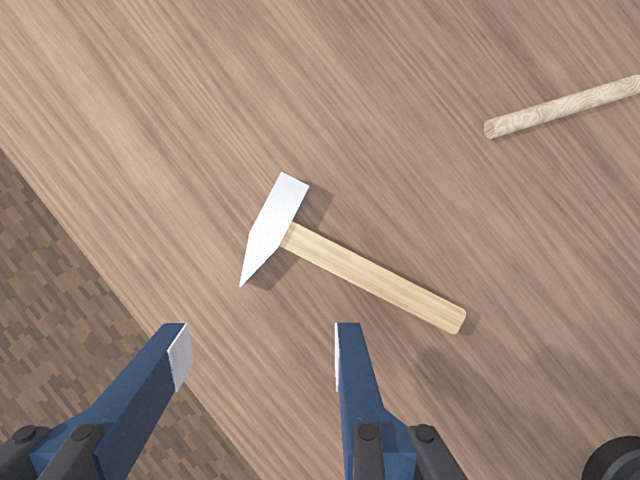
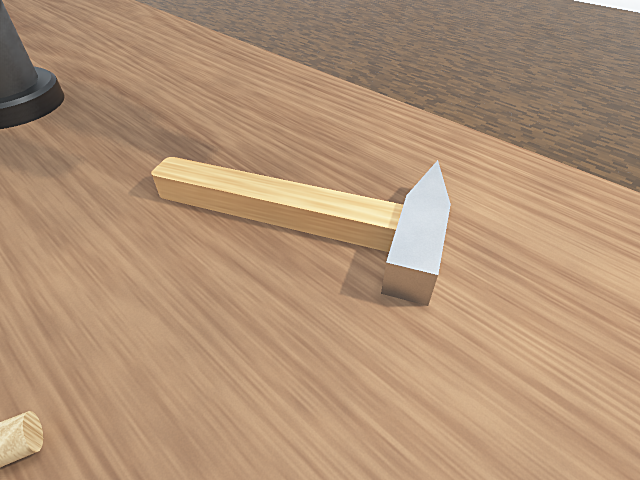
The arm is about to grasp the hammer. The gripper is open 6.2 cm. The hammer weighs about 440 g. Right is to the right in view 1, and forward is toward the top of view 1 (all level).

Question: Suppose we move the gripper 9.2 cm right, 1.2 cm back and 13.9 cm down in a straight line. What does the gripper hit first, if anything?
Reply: The hammer
